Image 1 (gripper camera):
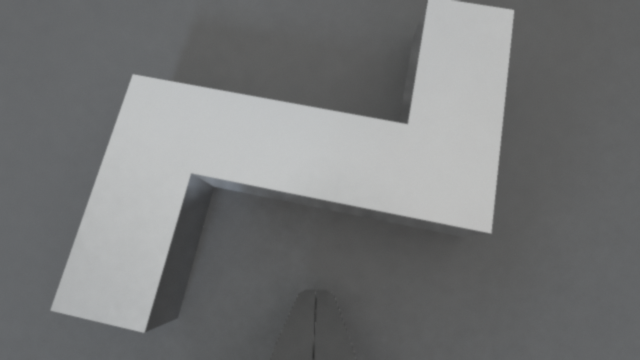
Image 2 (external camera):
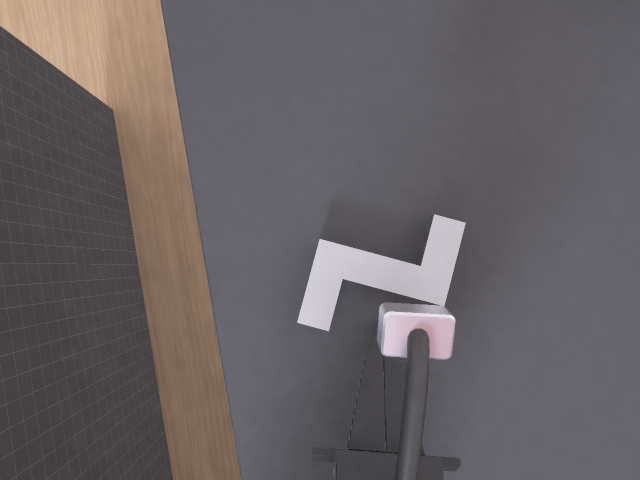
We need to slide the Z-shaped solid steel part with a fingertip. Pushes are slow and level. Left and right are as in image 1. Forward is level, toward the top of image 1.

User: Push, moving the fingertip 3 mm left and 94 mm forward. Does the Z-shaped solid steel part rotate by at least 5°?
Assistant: Yes
